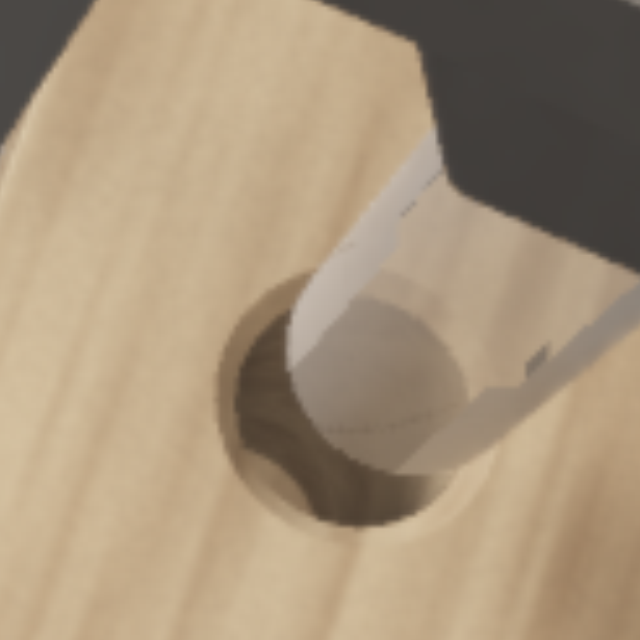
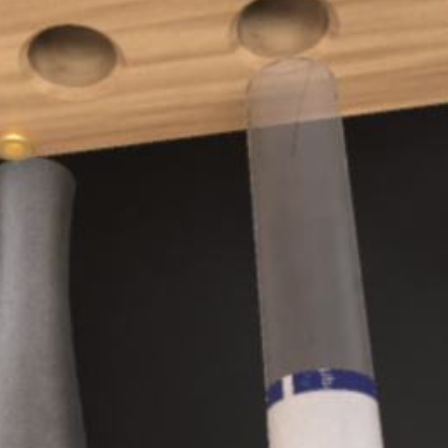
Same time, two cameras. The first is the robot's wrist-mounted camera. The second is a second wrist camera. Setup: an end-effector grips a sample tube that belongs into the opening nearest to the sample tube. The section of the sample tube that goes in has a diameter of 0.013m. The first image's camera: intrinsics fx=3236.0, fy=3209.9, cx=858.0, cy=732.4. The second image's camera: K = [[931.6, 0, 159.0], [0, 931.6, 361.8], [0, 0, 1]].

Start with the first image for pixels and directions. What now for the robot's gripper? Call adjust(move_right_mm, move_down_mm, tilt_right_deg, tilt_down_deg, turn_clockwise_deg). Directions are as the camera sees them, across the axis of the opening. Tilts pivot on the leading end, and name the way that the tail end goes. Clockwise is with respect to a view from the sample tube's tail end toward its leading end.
adjust(-0.1, 0.2, 0, 0, 0)
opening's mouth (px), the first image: (360, 405)
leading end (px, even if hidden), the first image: (404, 361)
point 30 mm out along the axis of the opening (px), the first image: (501, 268)
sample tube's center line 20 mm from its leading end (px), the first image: (500, 263)
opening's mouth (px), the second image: (283, 33)
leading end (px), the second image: (290, 86)
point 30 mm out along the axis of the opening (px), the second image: (300, 204)
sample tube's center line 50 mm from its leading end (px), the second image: (322, 412)
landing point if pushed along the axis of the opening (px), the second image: (284, 33)
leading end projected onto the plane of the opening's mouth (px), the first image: (362, 402)
